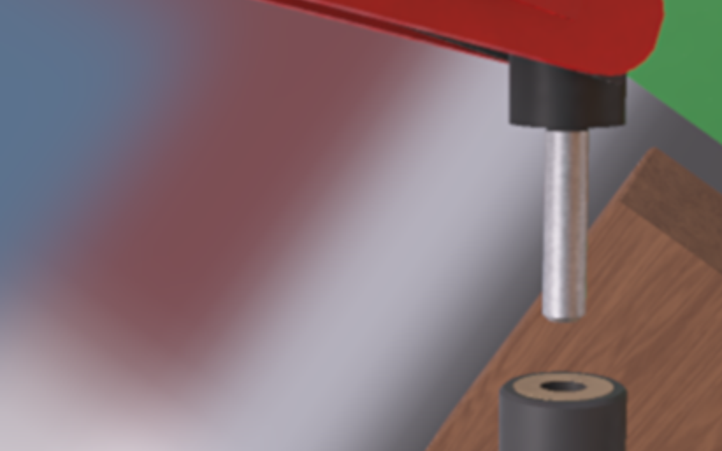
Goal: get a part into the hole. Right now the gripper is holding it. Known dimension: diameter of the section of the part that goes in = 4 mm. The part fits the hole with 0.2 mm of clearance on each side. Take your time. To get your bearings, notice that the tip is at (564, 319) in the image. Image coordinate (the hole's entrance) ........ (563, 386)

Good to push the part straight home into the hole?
Yes. It's lined up and straight, so guide it straight in.
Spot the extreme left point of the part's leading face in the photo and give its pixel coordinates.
(549, 319)
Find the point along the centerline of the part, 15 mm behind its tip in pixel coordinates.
(566, 157)
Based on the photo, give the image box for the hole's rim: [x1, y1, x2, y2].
[539, 380, 587, 393]
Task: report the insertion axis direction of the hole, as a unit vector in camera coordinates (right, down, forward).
[0.00, 0.98, 0.22]
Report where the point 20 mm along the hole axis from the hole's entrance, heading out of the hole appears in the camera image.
(566, 172)
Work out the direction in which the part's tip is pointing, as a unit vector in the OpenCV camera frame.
[0.00, 0.98, 0.22]
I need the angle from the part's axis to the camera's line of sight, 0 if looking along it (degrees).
77 degrees
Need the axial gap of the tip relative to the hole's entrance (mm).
6.4 mm
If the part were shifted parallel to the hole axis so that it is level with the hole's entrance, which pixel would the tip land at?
(563, 386)
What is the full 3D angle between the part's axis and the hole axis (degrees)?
0 degrees
